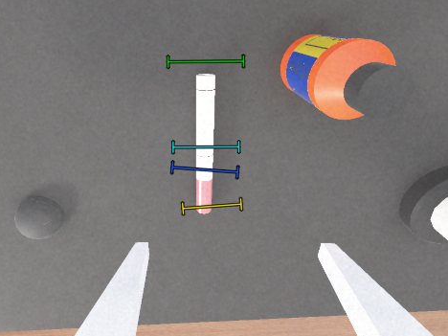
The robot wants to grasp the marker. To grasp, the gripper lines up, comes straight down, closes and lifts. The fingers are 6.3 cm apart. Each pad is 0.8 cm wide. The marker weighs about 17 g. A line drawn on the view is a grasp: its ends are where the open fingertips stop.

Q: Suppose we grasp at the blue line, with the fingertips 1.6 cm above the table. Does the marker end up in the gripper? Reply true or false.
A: false
